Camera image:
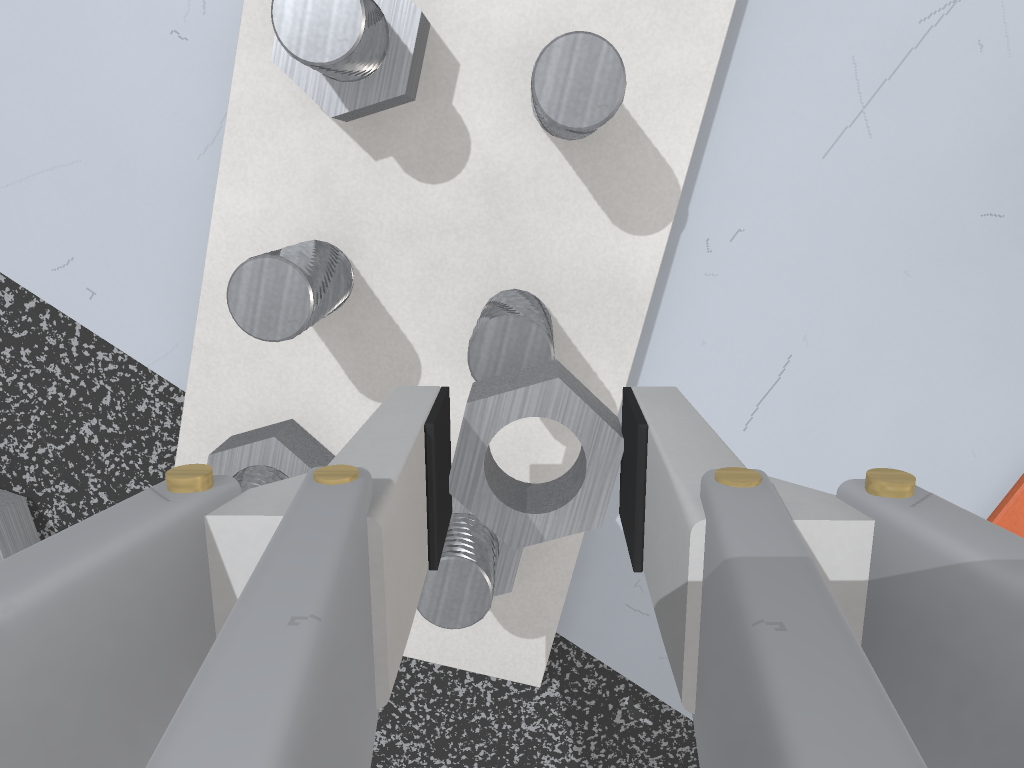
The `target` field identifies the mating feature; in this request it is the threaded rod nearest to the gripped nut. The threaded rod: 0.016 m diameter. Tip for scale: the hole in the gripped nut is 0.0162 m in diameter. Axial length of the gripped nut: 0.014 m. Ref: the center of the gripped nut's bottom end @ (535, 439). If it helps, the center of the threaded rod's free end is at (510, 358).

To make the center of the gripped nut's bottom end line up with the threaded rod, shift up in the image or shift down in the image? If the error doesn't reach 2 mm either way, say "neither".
up

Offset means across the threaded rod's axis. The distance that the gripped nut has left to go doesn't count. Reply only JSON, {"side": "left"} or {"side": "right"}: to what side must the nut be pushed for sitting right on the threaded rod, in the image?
{"side": "left"}

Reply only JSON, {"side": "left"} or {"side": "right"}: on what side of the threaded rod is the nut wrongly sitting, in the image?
{"side": "right"}

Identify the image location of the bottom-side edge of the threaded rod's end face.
(510, 397)

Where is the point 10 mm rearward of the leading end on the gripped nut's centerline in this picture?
(535, 458)

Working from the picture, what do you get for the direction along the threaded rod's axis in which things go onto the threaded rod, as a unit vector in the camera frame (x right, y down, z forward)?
[0.03, -0.24, 0.97]

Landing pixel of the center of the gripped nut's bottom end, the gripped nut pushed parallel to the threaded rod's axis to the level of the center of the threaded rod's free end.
(535, 430)

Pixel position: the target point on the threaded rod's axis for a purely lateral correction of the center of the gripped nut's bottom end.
(509, 364)

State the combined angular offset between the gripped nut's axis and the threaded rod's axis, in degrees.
0°
